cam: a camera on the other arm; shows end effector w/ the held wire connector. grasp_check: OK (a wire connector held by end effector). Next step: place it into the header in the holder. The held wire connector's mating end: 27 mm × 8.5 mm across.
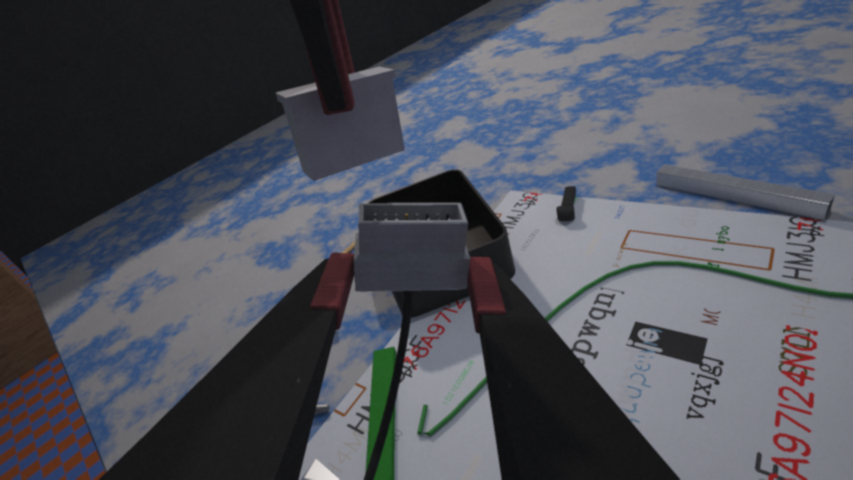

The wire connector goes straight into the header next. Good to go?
Not yet. Swing the wire connector's back end 11° right and 3° towards the camera, pivoting on its leading end. Turn it 25° clockwise, as seen from its back end. Shift the wire connector 15.9 mm right and 4.4 mm towards the camera. Then guide it straight in.
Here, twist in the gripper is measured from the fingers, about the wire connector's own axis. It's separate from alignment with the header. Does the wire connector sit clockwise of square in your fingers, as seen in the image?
No
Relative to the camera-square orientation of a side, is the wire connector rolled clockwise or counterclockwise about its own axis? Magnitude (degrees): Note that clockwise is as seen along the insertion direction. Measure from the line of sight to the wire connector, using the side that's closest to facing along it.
18° counterclockwise
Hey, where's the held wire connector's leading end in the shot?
x=354, y=161
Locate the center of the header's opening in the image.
x=412, y=212
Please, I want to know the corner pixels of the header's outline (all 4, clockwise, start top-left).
x=363, y=204, x=457, y=204, x=462, y=220, x=363, y=220
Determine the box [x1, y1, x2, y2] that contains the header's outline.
[363, 204, 462, 220]
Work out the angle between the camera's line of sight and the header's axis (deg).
61
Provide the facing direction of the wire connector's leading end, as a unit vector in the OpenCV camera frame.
[0.14, 0.85, 0.50]
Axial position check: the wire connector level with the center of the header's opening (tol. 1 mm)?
No
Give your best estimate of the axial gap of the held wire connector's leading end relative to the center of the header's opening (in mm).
13.2
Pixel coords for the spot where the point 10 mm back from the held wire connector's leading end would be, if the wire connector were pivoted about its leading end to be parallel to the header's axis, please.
x=353, y=126
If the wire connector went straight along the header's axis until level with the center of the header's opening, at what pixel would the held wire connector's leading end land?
x=356, y=204
